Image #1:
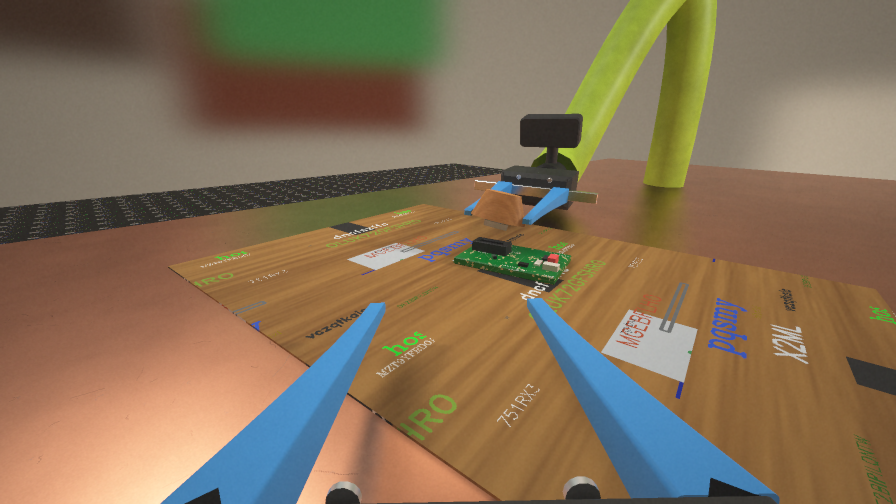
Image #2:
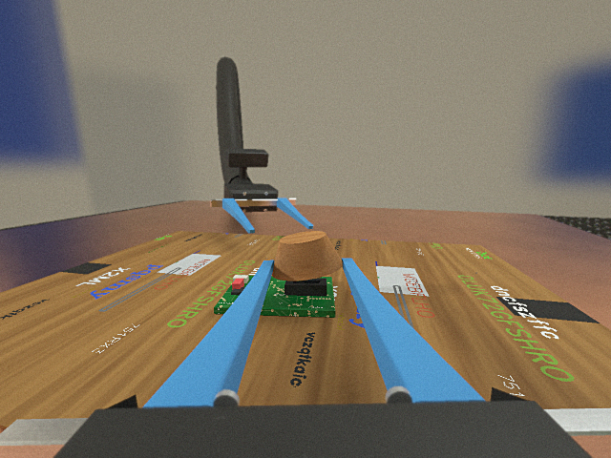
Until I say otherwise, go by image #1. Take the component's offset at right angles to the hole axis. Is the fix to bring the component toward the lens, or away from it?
Toward the lens, 12.6 mm.
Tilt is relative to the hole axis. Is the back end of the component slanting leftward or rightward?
It slants rightward.
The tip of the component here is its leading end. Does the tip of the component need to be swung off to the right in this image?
Yes.
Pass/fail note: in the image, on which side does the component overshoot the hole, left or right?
Right
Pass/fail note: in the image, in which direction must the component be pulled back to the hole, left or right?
Left
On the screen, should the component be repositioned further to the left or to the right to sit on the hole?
It should be repositioned further to the left.
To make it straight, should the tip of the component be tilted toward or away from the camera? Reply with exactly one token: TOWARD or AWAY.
AWAY
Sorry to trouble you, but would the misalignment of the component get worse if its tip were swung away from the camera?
No
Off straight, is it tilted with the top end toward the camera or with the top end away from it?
Top away
